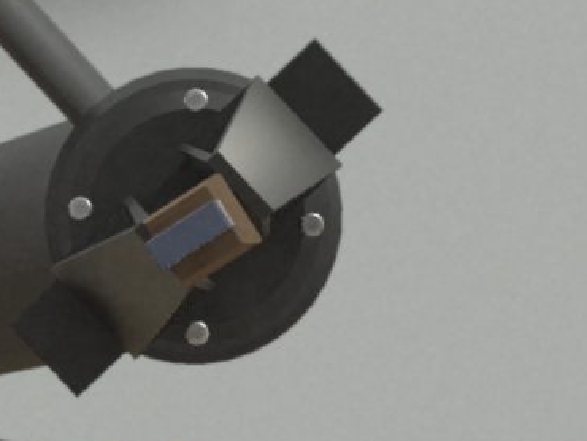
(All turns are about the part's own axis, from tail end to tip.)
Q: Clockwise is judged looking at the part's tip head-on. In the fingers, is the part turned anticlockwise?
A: No
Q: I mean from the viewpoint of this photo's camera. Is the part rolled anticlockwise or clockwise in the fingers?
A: Clockwise
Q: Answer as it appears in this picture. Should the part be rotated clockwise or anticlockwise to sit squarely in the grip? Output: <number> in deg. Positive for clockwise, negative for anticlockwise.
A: -11
